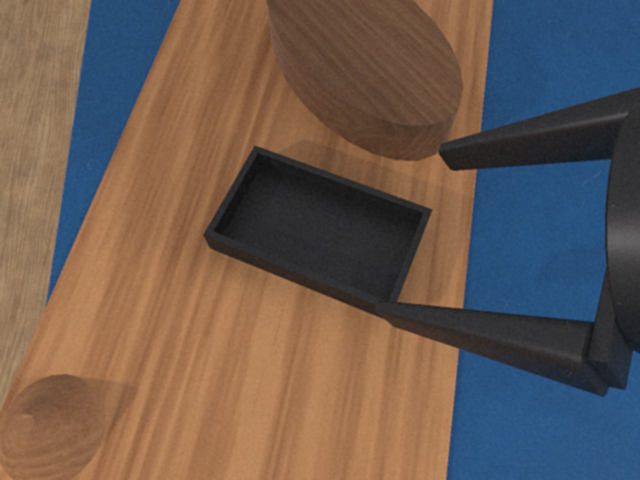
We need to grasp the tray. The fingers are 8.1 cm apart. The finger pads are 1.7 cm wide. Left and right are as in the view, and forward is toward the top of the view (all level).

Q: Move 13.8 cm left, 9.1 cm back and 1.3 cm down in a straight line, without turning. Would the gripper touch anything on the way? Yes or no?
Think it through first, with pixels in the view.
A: Path of the gripper's tip: (417, 230) to (97, 443)
Height above the table: 5.1 cm to 3.8 cm
Nothing is in the way.
Answer: No
